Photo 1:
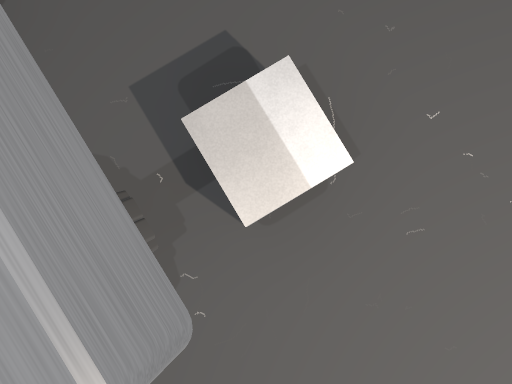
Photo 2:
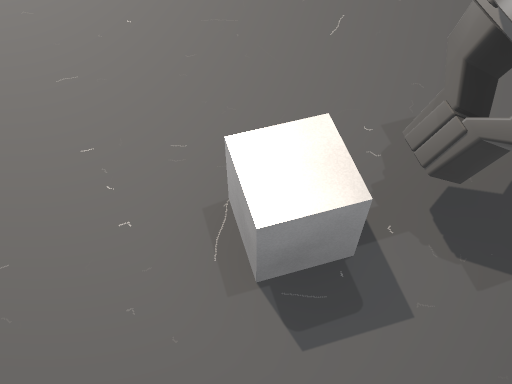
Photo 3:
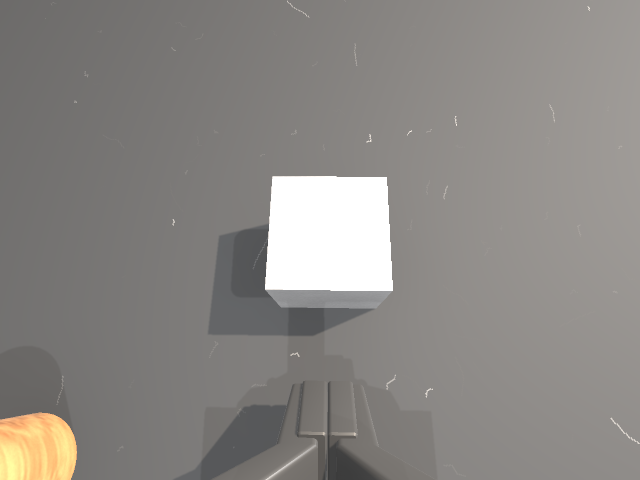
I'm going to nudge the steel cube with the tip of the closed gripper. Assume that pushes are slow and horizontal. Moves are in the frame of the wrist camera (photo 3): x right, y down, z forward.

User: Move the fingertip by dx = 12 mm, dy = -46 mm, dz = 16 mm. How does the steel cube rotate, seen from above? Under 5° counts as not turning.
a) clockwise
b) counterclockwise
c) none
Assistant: b

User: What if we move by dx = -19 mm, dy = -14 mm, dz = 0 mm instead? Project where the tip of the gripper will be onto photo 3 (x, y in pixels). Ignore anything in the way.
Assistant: (271, 372)
